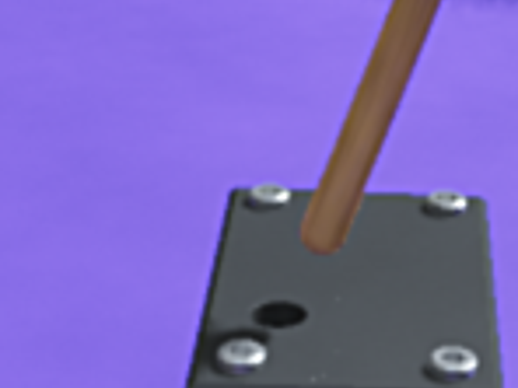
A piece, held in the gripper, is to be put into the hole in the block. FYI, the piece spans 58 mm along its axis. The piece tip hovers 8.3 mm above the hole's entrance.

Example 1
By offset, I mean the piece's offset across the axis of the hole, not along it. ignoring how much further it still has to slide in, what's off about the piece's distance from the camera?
it's too close
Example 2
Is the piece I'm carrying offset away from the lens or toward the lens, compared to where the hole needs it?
It's offset toward the lens.
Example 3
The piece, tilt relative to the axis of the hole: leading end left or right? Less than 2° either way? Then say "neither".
left
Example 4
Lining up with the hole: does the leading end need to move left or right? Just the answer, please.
left
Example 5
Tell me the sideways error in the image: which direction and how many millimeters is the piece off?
Right, 3.8 mm
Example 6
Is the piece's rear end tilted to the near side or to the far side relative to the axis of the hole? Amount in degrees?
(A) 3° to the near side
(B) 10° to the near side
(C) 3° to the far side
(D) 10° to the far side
D
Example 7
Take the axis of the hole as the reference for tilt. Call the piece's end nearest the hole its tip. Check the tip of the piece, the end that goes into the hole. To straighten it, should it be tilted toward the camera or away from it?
Away from it
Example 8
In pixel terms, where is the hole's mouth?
(278, 314)
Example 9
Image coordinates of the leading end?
(314, 252)
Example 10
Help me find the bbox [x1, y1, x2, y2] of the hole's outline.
[249, 301, 306, 327]
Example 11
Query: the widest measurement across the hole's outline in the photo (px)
57
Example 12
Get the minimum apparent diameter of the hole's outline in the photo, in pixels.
26
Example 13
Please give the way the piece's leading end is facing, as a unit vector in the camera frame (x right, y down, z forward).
[-0.38, 0.92, 0.08]
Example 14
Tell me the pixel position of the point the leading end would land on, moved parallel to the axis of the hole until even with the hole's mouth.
(312, 321)
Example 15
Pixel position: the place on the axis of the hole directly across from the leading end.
(280, 245)
